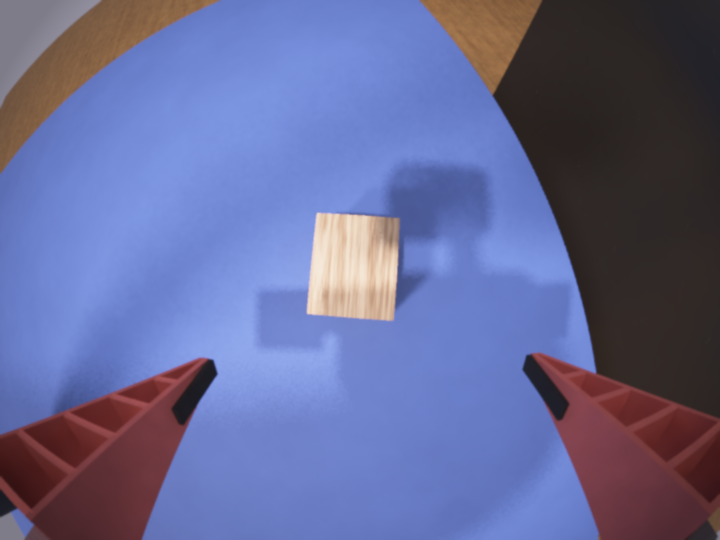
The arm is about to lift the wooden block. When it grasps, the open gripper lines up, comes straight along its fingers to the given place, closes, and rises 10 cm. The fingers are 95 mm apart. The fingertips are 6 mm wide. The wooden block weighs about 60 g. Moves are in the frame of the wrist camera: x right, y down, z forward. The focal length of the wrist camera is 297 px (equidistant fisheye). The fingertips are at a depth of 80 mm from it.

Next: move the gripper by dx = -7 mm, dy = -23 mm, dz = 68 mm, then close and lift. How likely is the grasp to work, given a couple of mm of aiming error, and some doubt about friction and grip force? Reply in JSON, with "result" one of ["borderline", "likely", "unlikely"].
{"result": "borderline"}

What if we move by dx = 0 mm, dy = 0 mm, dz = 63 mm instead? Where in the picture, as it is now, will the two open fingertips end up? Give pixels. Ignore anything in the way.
[272, 328] and [459, 326]
